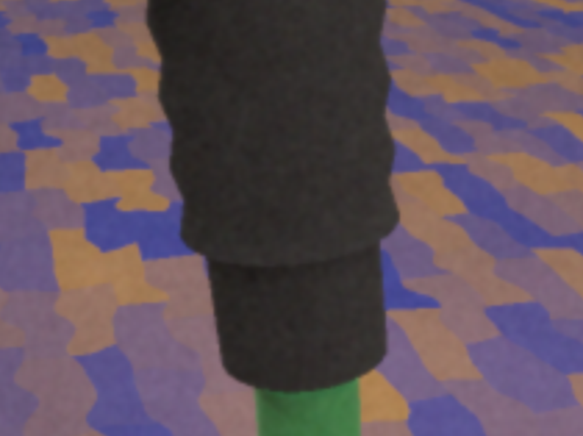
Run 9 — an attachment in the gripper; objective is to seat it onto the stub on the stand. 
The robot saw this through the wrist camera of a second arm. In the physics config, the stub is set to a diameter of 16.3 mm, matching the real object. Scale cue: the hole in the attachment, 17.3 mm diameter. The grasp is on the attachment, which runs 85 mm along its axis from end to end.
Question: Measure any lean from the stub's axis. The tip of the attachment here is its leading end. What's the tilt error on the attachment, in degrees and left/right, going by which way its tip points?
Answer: 3° right
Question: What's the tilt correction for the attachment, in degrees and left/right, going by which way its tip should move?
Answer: 3° left
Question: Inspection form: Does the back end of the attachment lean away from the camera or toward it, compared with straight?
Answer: The back end leans 2° toward the camera.
